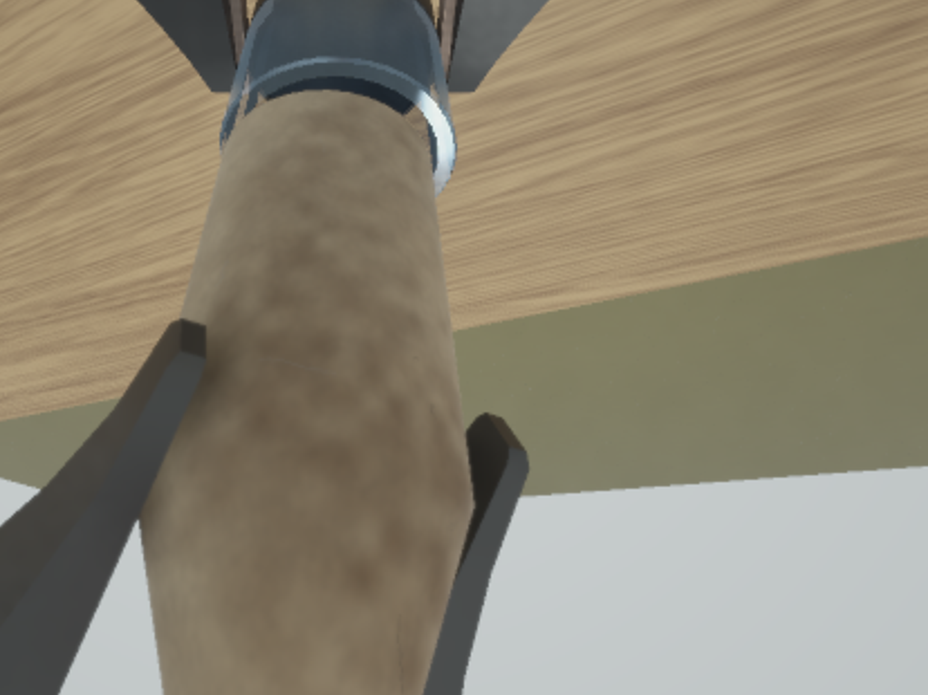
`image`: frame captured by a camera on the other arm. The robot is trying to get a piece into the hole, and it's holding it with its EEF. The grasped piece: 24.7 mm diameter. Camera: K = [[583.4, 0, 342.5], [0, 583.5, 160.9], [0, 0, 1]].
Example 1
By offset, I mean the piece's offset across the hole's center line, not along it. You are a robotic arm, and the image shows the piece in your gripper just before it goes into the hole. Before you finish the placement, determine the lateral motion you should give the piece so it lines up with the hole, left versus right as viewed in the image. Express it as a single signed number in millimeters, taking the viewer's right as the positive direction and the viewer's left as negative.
+1.2 mm
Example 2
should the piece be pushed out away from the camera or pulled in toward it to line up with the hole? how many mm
pushed out away from the camera, 1.7 mm
